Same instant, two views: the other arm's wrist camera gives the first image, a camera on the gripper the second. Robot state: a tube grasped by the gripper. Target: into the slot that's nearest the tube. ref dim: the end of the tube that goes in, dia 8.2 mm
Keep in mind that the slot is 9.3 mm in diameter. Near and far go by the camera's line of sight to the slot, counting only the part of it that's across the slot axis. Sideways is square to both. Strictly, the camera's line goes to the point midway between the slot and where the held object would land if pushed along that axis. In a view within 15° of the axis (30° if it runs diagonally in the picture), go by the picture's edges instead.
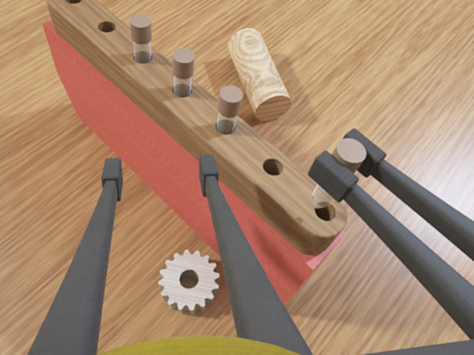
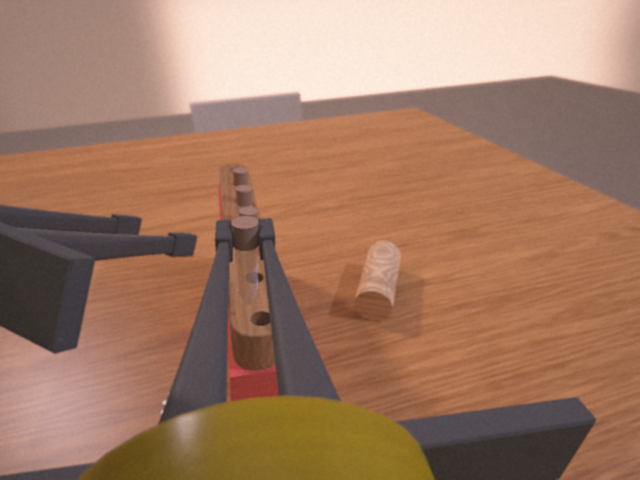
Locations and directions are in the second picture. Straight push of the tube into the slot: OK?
Not yet. Shift the tube 5.3 mm right and 2.6 mm closer to the camera. Then guide it straight in.
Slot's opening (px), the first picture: (325, 211)
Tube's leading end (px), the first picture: (317, 206)
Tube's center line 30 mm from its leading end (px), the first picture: (342, 164)
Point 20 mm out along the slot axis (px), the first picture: (342, 186)
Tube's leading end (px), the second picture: (248, 303)
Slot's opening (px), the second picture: (261, 318)
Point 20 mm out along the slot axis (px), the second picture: (261, 279)
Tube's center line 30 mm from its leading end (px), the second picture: (245, 241)
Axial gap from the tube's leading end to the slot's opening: 6.2 mm
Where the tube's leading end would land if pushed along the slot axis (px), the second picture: (248, 314)
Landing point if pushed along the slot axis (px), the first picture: (312, 213)
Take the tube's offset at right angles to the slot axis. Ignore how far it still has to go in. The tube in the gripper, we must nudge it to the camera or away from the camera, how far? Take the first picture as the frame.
Away from the camera, 4.5 mm.
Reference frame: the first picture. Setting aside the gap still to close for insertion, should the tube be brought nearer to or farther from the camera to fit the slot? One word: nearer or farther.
farther
